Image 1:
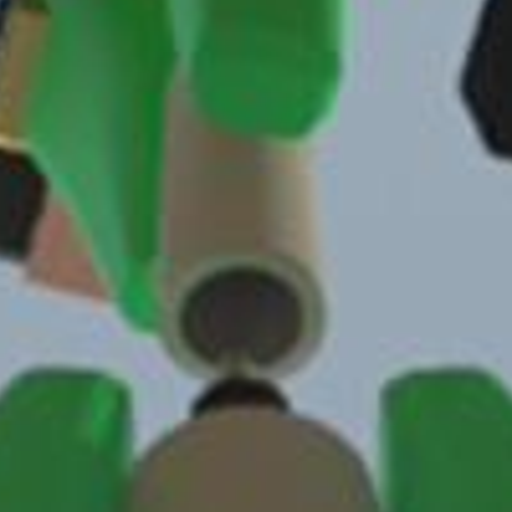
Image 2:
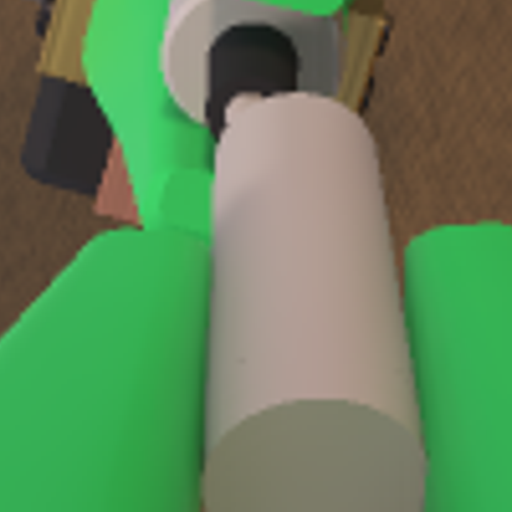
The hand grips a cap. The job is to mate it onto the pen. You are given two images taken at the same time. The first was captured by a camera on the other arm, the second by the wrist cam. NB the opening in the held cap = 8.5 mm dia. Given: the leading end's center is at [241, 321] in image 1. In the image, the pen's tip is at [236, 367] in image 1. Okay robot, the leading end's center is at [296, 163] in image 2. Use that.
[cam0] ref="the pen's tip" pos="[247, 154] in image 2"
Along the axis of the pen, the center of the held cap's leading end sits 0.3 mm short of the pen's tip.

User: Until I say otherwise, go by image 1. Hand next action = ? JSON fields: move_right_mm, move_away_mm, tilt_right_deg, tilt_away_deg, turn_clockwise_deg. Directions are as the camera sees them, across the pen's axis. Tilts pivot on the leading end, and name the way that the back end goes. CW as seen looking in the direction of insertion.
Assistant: {"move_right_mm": -0.6, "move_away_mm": 3.4, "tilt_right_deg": -1, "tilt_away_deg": 1, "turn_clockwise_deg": 0}

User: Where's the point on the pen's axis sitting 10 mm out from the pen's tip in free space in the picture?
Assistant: [230, 300]

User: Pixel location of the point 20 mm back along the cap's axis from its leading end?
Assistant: [236, 196]

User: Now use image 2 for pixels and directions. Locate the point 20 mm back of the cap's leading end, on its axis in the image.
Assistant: [304, 298]

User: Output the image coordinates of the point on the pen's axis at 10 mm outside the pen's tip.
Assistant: [243, 218]

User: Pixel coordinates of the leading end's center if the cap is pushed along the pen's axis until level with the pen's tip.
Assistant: [296, 161]

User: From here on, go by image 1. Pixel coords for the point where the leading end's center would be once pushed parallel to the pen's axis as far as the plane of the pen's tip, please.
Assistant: [242, 323]
